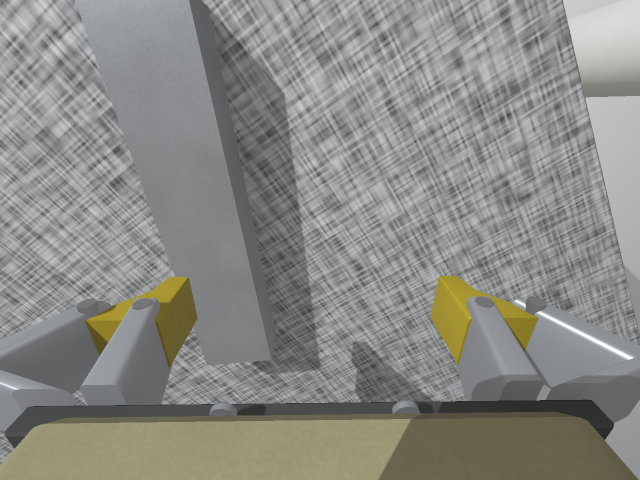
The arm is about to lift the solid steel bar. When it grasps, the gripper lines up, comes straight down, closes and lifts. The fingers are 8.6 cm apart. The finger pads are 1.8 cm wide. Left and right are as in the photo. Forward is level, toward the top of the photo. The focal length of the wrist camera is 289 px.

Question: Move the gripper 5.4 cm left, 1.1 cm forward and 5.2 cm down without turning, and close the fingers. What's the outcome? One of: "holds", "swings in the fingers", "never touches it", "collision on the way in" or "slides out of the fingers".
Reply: holds
